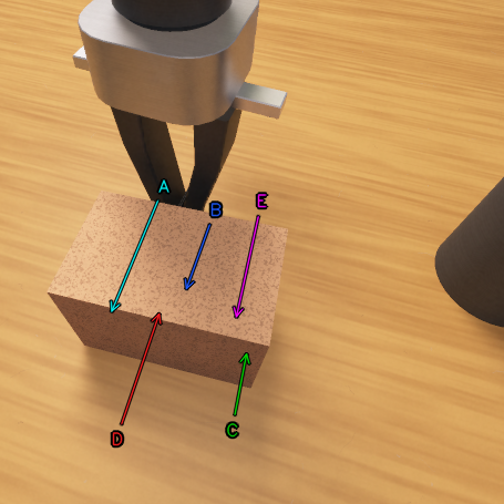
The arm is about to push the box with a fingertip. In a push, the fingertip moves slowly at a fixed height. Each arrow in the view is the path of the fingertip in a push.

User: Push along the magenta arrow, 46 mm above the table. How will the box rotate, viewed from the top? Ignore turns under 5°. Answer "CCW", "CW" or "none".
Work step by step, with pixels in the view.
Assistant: The push goes from (258, 216) to (236, 316).
In the view, it goes mostly down.
The center of mass is at (177, 292). Projected to the push's height, it's at (176, 279).
The push's line passes right of the center of mass.
Pushing down, right of the center of mass, turns it clockwise.
Answer: CW
